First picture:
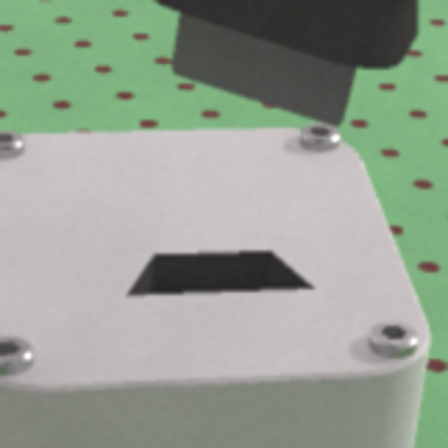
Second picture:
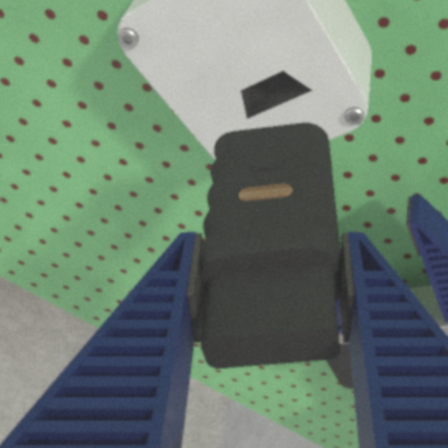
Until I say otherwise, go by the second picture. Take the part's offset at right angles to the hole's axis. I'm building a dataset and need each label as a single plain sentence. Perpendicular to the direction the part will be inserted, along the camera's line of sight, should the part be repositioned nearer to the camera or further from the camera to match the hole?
It should be repositioned further from the camera.
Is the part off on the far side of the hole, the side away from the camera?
No
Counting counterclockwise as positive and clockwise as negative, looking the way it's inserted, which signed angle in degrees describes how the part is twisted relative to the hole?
-23.5°
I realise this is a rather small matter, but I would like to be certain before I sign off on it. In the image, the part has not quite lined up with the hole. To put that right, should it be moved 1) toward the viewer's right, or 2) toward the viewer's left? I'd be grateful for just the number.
2
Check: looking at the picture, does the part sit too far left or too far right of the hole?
Too far right
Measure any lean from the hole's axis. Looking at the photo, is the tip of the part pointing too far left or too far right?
It's pointing too far left.
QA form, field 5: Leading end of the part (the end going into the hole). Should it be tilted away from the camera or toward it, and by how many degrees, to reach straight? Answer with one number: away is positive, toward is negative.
-6.6°
